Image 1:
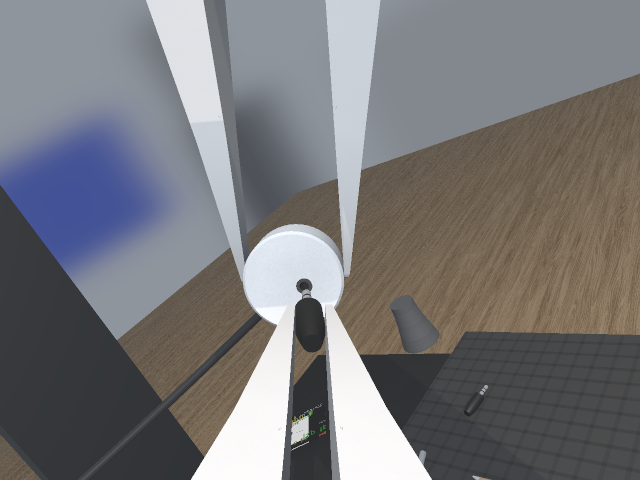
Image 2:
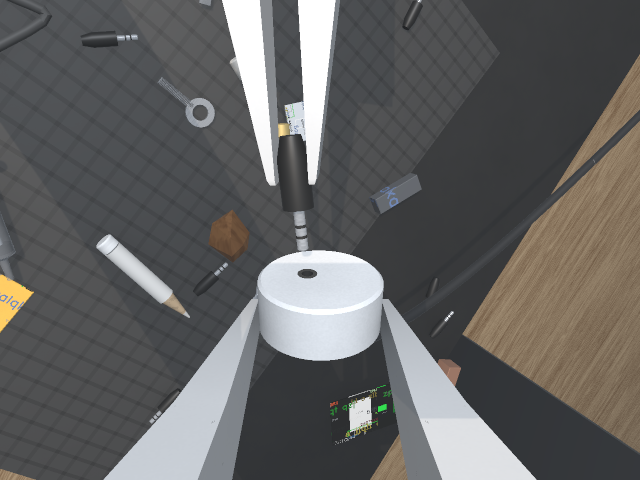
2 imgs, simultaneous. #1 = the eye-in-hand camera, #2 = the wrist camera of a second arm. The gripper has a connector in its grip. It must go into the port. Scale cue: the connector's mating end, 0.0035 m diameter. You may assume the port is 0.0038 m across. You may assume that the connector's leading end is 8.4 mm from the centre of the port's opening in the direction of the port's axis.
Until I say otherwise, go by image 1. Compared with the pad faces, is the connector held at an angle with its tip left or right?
left
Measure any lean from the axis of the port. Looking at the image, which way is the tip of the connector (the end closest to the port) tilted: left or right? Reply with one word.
left
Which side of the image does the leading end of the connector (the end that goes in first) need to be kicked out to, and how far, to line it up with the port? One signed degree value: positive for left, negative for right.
-9°
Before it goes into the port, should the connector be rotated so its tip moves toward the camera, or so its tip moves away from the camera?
It should be rotated so its tip moves away from the camera.
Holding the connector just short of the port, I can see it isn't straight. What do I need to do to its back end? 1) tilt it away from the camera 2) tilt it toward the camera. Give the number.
2
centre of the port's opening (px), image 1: [304, 286]
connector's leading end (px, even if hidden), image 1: [306, 293]
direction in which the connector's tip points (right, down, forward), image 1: [-0.08, -0.33, 0.94]
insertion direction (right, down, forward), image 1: [0.05, -0.20, 0.98]
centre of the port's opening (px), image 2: [307, 273]
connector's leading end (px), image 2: [303, 250]
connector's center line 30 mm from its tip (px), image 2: [292, 157]
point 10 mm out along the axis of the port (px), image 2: [307, 246]
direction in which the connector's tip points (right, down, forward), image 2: [0.10, 0.96, 0.28]
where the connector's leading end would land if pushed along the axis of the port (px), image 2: [303, 273]
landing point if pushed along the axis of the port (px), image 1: [307, 286]
